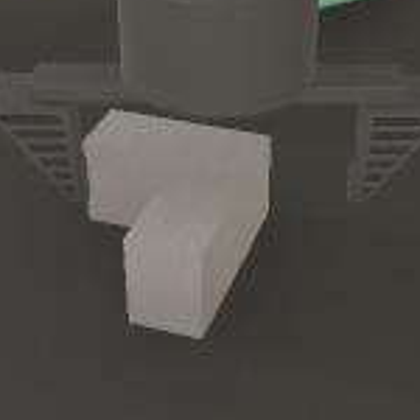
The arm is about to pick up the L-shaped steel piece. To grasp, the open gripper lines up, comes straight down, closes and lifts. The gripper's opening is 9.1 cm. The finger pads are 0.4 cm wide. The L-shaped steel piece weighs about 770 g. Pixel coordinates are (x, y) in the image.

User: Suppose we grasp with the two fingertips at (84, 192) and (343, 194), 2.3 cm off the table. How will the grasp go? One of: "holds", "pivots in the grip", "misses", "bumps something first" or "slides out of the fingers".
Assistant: holds
